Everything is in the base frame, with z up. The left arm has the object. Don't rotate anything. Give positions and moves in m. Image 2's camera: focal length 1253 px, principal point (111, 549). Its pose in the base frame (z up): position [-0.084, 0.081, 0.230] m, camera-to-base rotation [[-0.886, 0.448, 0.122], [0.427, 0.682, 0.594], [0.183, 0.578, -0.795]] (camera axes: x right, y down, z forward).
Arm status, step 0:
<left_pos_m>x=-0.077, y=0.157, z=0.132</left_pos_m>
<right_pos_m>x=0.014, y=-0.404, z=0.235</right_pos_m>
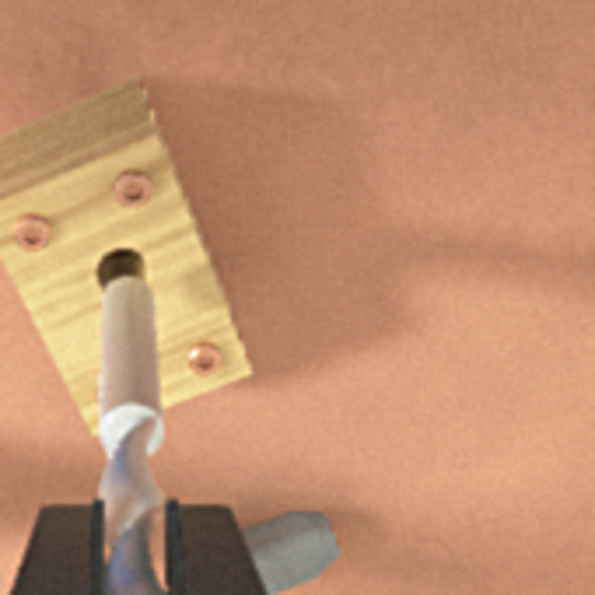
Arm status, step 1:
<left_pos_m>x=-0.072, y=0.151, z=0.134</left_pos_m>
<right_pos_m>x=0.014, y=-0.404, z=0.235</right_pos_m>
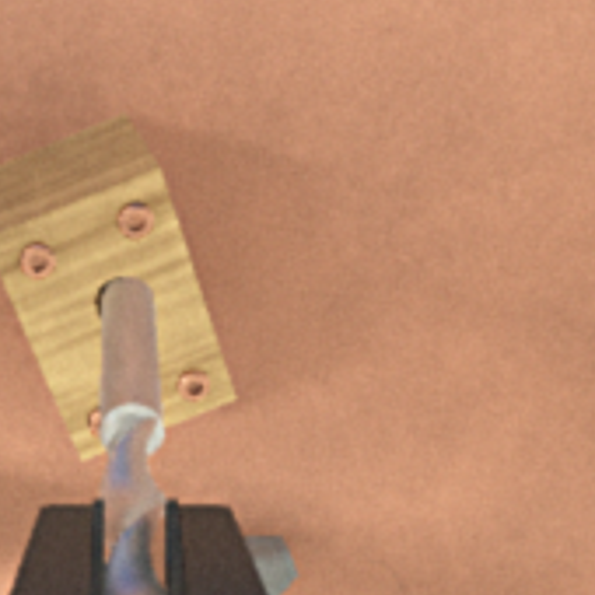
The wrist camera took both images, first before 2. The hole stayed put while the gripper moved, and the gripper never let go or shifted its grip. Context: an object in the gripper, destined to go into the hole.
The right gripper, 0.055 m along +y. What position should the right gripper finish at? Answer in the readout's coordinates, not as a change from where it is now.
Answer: x=0.014, y=-0.349, z=0.235
